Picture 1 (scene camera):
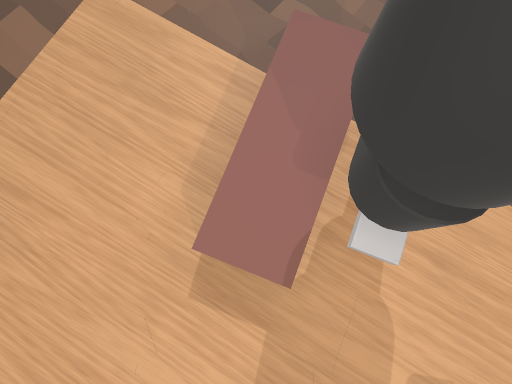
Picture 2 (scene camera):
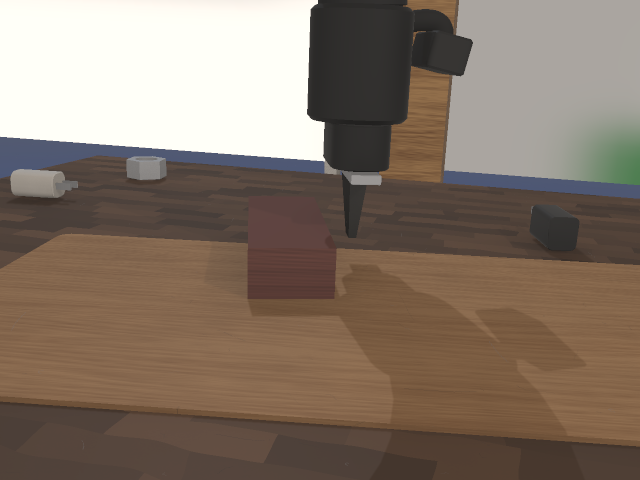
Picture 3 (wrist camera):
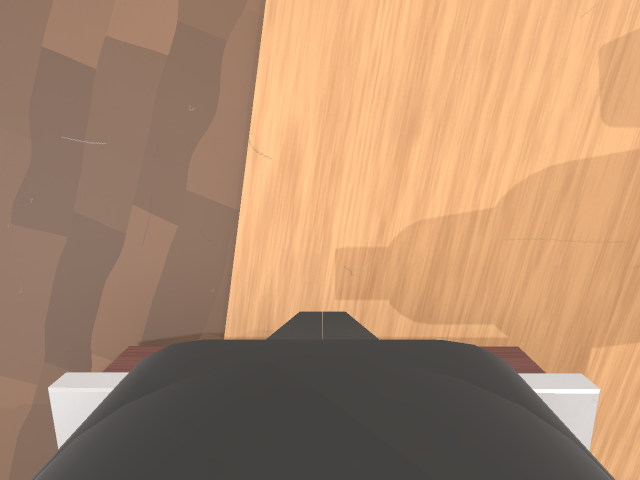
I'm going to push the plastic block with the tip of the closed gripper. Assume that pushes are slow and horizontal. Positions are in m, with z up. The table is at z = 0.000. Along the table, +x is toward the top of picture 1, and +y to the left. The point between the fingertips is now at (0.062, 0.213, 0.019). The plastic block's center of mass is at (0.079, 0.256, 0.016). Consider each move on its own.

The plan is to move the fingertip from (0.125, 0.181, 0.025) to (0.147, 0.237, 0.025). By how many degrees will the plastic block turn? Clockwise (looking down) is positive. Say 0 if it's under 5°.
-20

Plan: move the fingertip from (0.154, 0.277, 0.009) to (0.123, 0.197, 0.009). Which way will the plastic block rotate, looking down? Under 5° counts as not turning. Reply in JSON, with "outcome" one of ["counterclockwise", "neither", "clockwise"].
{"outcome": "clockwise"}

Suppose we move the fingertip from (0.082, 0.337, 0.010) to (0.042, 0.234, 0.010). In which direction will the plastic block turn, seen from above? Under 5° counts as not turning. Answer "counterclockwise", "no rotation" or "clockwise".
counterclockwise

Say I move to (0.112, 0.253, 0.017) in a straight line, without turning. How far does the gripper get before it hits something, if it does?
About 0.019 m

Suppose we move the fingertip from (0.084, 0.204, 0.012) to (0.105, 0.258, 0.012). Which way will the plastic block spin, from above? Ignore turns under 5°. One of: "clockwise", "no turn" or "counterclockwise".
counterclockwise

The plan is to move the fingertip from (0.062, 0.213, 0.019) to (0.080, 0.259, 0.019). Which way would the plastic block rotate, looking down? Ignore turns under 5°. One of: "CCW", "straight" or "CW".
straight

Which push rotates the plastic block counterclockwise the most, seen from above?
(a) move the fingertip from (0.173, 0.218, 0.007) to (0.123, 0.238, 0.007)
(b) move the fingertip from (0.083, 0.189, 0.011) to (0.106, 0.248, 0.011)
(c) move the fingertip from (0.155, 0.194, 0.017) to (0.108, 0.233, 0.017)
(b)

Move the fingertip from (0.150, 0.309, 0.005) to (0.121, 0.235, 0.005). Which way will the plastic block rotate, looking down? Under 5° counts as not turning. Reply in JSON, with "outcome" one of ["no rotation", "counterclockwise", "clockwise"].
{"outcome": "clockwise"}

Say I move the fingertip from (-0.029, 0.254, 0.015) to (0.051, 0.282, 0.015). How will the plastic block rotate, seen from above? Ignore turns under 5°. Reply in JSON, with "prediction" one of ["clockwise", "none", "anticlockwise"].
{"prediction": "clockwise"}

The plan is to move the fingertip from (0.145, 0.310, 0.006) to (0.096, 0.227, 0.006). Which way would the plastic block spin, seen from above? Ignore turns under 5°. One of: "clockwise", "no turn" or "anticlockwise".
clockwise

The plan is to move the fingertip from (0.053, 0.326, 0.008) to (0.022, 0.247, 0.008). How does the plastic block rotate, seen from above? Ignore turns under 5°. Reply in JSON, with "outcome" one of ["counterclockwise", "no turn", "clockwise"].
{"outcome": "counterclockwise"}

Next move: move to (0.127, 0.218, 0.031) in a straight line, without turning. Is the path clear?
No.
